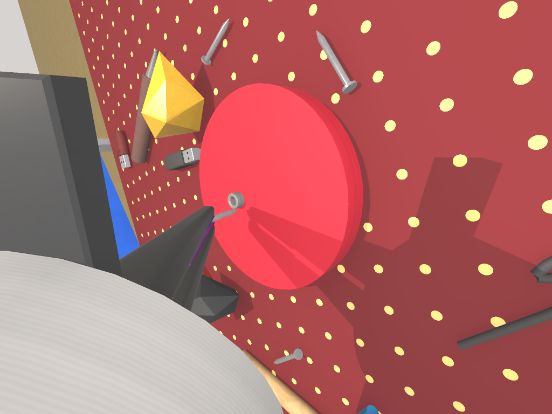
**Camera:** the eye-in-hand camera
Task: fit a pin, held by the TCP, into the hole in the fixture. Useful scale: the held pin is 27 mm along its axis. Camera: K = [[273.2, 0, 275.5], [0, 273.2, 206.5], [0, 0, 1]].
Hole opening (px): (232, 201)
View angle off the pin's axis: 54°
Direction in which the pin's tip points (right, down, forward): [0.66, -0.27, 0.70]
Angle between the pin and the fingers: 39°
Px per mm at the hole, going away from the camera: 1.2
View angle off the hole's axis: 53°
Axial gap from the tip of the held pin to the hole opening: 0.001 m
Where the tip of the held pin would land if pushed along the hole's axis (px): (238, 209)
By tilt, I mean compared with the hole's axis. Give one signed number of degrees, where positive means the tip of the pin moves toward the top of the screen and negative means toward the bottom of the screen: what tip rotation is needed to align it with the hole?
-4
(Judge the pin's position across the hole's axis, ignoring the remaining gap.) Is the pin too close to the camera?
Yes.
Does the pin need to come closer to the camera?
No.
